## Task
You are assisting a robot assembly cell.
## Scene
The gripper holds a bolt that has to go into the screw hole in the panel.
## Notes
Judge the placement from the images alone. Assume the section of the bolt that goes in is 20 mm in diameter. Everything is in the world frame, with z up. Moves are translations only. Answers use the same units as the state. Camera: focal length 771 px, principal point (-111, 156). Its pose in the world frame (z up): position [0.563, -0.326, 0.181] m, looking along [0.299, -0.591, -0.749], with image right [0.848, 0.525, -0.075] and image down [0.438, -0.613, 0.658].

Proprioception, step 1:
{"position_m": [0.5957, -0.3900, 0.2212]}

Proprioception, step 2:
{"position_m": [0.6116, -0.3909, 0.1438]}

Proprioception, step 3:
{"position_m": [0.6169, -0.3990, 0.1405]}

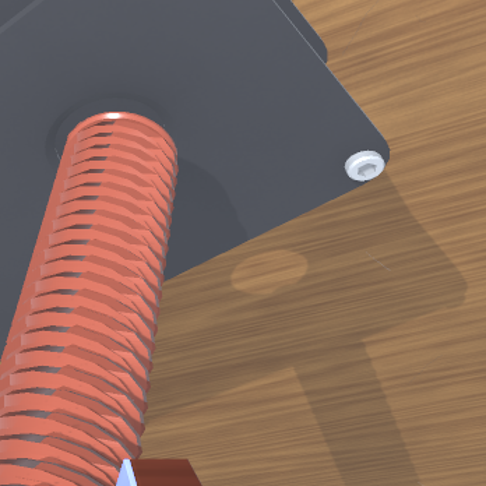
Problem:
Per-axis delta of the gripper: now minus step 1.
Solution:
[0.0212, -0.0090, -0.0807]
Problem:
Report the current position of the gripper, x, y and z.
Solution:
[0.6169, -0.3990, 0.1405]
